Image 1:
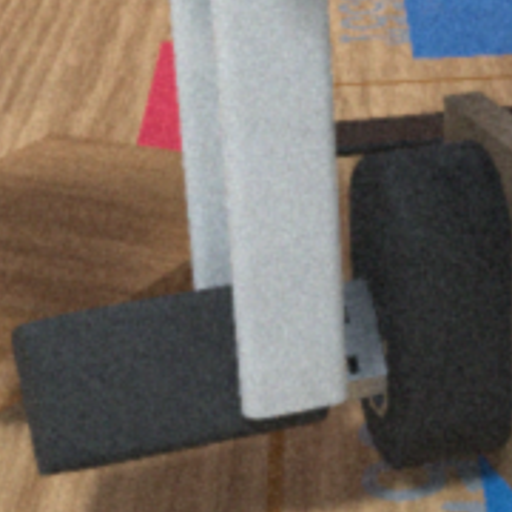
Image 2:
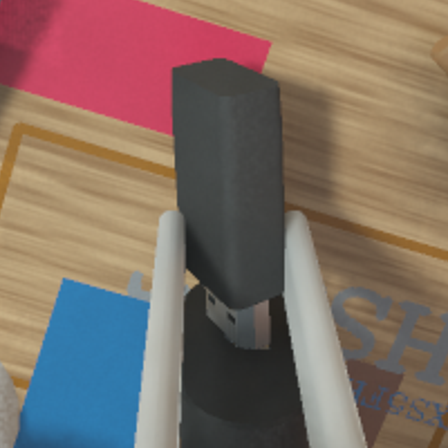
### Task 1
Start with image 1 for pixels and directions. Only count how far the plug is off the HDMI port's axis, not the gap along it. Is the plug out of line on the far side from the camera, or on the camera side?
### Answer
On the camera side, 3.3 mm.
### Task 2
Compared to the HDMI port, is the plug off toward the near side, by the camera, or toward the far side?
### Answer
Toward the near side, 3.3 mm.
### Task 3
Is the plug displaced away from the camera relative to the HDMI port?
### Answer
No
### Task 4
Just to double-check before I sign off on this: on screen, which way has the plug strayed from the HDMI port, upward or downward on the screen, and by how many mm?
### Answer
Upward, 2.4 mm
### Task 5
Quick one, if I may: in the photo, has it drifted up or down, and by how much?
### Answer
Up, 2.4 mm
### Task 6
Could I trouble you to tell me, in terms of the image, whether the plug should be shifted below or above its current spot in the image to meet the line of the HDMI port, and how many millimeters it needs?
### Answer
Below, 2.4 mm
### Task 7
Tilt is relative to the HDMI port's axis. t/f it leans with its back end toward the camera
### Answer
true
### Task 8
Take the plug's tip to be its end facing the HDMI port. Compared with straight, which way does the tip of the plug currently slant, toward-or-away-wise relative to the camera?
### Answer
Away from the camera
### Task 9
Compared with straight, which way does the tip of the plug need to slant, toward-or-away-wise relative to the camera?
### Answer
Toward the camera
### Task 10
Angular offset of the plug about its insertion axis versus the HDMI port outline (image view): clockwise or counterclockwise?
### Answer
counterclockwise
